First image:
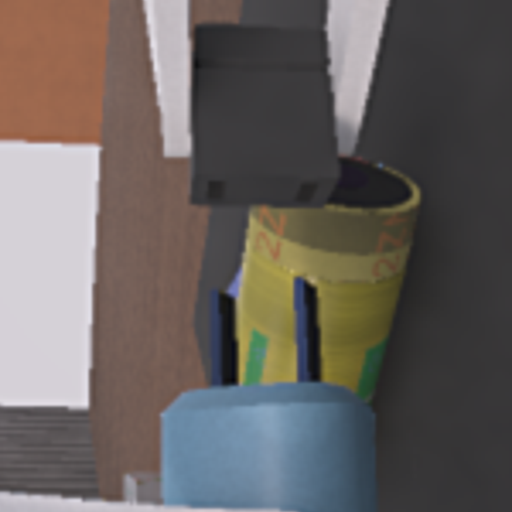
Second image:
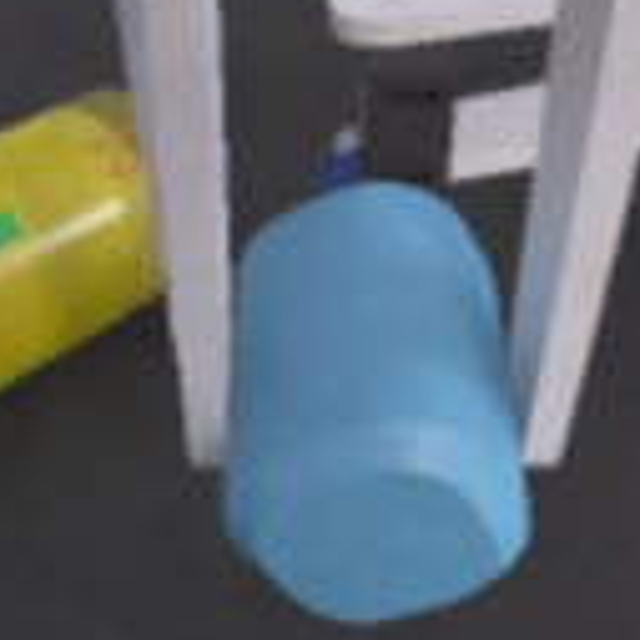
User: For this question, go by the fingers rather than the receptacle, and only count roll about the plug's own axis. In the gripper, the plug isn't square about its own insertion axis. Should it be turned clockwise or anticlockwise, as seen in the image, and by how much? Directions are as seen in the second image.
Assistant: clockwise, 30°

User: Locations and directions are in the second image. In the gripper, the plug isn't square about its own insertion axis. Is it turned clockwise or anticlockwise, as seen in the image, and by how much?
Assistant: anticlockwise, 30°

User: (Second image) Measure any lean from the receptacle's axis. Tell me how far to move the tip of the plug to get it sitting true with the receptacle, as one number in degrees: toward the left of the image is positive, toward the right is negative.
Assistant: 2°

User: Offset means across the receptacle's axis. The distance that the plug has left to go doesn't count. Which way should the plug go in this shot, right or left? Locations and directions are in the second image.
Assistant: It should go right.

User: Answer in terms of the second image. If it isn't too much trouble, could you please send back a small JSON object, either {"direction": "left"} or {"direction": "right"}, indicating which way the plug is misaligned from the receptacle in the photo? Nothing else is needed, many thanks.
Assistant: {"direction": "left"}

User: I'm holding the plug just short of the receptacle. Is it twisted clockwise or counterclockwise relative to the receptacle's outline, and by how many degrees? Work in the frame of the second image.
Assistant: Counterclockwise, 29 degrees.

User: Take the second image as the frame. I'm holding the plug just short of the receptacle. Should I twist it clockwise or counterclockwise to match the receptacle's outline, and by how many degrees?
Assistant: Clockwise, 29 degrees.
